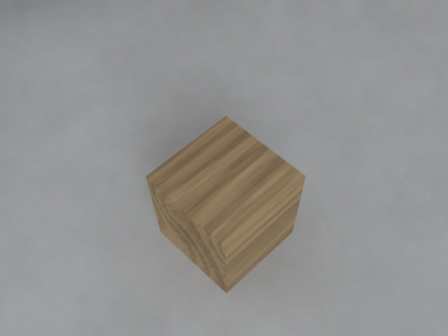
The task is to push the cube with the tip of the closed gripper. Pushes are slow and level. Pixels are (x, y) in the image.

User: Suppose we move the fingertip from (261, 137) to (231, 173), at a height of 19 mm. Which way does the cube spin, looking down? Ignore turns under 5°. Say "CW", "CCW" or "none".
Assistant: CCW
